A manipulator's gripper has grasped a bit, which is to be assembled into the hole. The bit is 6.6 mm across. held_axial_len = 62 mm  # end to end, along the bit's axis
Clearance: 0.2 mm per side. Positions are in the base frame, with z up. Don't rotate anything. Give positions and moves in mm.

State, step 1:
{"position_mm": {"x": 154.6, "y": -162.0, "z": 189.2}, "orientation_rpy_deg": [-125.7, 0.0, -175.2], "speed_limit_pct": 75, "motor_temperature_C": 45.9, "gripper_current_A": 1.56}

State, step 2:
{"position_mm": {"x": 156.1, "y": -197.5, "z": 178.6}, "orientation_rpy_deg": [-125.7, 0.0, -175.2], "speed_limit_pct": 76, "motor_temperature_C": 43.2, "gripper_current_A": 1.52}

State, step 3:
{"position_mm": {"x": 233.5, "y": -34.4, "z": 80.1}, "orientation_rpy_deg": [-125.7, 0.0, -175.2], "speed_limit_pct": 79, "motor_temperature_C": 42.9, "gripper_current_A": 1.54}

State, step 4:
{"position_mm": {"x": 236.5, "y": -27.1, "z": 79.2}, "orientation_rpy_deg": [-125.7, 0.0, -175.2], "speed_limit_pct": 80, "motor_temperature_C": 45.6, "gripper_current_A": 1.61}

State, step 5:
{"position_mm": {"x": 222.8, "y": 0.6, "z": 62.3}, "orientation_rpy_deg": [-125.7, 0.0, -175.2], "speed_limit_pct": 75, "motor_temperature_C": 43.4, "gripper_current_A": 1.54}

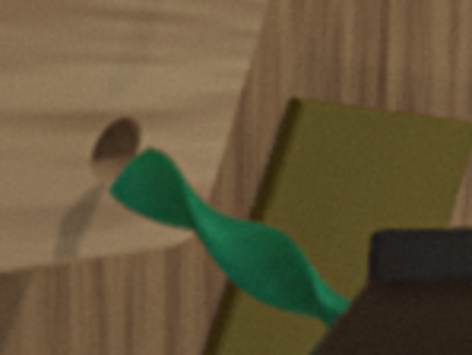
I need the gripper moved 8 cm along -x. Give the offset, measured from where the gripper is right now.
{"x": -80.0, "y": 0.0, "z": 0.0}
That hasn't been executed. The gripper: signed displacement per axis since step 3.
{"x": -10.7, "y": 35.0, "z": -17.8}
